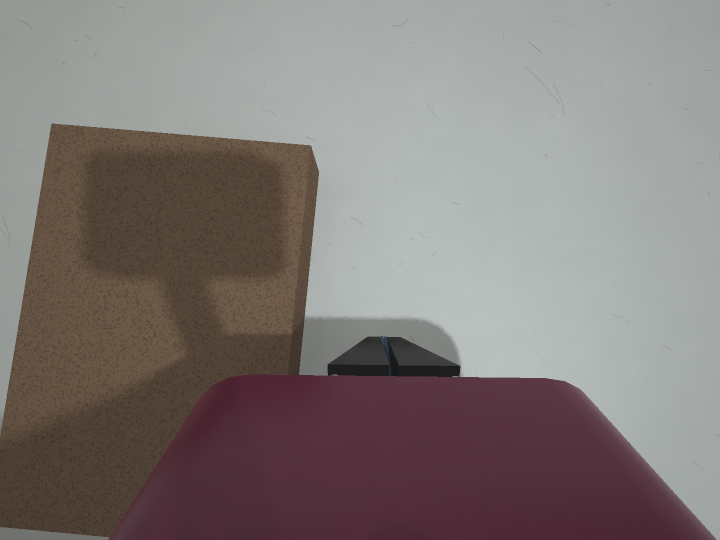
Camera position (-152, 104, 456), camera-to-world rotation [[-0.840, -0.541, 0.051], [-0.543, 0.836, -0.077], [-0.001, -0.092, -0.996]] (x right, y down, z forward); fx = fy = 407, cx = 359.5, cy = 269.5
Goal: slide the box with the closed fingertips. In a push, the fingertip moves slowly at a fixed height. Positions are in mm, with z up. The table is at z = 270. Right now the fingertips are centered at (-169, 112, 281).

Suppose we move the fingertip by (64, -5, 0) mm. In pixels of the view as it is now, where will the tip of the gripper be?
(266, 252)

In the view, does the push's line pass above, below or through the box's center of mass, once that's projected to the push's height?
Above it

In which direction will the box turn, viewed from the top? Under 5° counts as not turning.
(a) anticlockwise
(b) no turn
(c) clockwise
a
